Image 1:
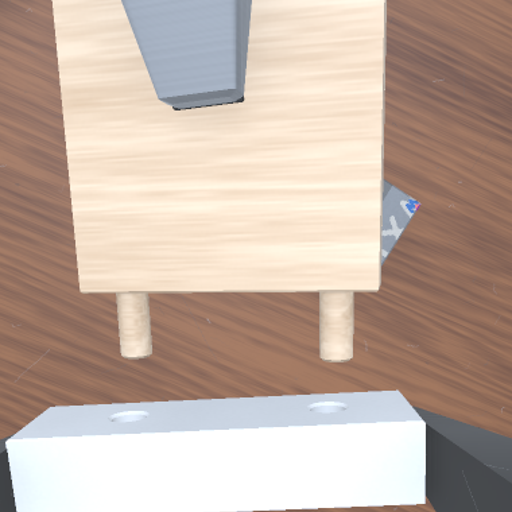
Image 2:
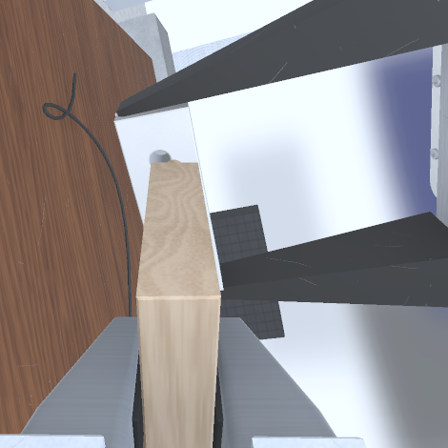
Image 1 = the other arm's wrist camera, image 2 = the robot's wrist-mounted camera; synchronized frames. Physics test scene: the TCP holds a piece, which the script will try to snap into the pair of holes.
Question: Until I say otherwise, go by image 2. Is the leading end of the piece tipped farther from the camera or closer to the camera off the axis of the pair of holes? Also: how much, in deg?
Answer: Farther, 2°
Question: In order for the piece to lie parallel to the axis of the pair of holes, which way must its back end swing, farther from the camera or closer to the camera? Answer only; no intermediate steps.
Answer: Farther
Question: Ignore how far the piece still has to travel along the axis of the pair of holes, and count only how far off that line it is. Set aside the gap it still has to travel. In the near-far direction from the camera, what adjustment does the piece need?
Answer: Move it farther from the camera.
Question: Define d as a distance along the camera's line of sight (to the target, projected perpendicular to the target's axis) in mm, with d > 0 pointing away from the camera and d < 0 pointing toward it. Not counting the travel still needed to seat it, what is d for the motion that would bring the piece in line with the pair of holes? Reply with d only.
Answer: 2.3
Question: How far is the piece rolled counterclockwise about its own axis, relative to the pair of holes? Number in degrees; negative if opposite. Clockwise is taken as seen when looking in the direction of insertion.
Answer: -11
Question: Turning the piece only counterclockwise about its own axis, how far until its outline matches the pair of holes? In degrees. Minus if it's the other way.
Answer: 11
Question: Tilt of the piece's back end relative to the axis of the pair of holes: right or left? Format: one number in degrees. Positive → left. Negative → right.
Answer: -1
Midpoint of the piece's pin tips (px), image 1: [233, 358]
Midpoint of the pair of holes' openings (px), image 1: [227, 411]
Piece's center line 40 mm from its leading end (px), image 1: [225, 160]
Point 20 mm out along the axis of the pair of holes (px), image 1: [221, 321]
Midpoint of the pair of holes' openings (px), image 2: [171, 211]
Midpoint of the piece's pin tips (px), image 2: [174, 224]
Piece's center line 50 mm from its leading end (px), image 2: [176, 337]
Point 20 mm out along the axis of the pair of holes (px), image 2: [171, 242]
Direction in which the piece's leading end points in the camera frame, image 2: [0.00, -0.40, 0.92]
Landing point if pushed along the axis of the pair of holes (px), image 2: [174, 206]
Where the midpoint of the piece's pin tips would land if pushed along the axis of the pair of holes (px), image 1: [236, 413]
